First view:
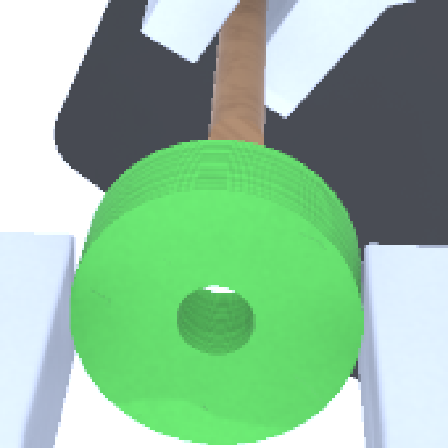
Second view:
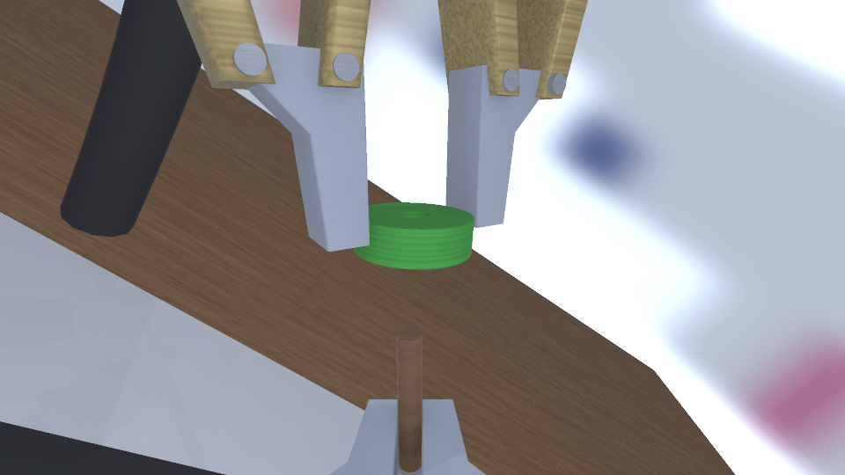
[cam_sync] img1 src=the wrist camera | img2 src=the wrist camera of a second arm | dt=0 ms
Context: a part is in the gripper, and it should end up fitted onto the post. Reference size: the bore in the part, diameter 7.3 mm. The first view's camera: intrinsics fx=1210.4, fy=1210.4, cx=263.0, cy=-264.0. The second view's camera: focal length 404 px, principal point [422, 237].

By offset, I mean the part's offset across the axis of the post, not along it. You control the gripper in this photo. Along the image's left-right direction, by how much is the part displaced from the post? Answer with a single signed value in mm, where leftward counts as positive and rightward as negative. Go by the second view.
-1 mm
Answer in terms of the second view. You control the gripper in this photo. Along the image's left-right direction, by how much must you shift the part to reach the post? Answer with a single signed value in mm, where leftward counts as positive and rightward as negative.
+1 mm
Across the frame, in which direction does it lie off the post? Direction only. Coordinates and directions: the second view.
right
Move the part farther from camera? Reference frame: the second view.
Yes
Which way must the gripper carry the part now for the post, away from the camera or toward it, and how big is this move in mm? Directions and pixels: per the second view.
Away from the camera, 1 mm.
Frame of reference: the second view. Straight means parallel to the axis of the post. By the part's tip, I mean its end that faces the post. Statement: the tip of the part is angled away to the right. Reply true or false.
false
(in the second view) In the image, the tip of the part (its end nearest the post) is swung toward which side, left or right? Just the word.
left
